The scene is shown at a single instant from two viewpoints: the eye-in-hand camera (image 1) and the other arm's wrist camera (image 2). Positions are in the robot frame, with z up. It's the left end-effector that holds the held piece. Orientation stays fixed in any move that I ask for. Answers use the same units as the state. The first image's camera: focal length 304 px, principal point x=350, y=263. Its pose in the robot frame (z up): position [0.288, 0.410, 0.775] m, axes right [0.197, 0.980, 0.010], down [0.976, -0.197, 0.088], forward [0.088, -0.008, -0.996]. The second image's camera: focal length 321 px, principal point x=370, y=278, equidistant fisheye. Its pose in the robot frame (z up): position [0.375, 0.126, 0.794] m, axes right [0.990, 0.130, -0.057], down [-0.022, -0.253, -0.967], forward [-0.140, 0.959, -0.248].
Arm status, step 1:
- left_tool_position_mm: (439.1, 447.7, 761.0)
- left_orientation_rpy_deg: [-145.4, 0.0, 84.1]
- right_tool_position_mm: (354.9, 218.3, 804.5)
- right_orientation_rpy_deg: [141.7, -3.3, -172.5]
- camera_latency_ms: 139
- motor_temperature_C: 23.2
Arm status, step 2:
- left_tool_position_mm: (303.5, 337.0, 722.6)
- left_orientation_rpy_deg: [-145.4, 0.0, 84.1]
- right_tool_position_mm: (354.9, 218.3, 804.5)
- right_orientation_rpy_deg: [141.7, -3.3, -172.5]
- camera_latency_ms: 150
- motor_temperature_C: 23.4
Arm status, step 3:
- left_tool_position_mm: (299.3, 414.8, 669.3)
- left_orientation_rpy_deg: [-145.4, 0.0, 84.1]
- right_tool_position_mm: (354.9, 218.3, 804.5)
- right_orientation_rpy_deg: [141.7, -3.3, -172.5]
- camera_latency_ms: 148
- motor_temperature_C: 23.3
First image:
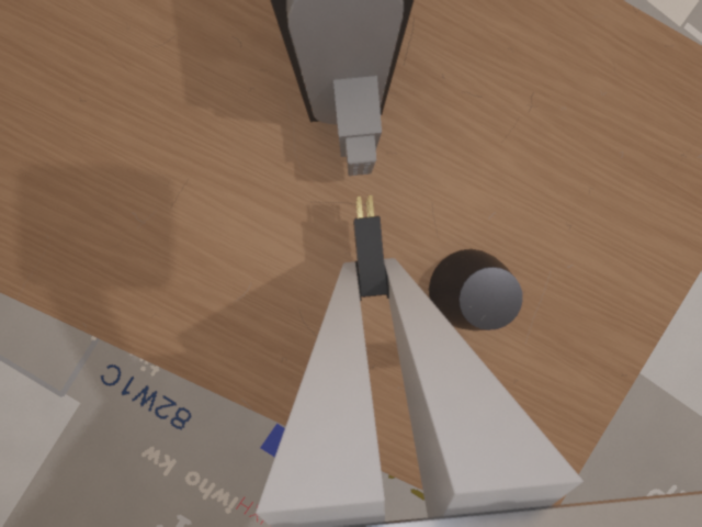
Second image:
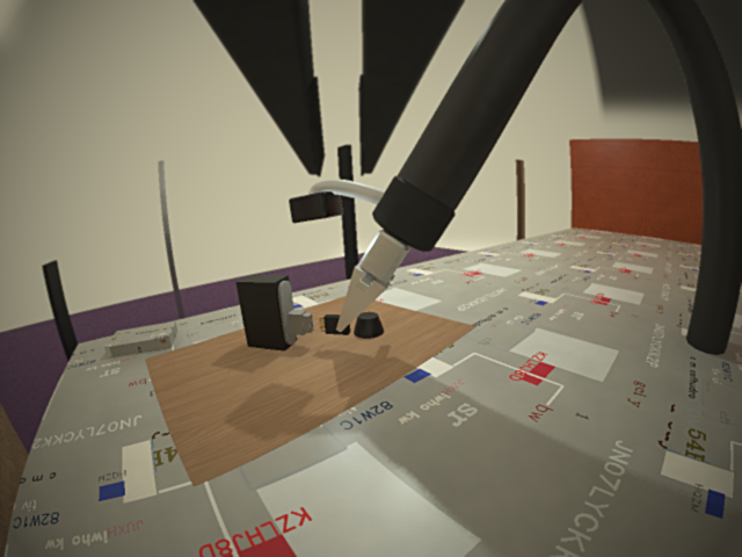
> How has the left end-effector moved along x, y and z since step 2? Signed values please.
(-4.2, 77.8, -53.3)
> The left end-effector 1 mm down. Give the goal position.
(299.3, 414.8, 668.3)
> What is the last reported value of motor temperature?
23.3 C
